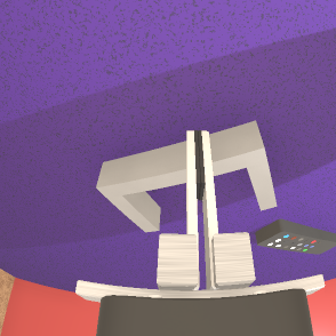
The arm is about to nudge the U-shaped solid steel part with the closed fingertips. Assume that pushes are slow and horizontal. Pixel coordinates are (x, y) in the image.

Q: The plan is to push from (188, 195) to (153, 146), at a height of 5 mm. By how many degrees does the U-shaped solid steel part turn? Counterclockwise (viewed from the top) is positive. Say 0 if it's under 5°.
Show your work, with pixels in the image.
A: In the image, it goes mostly up.
The center of mass is at (186, 180). Projected to the push's height, it's at (186, 172).
The push's line passes left of the center of mass.
Pushing up, left of the center of mass, turns it clockwise.
Answer: -15
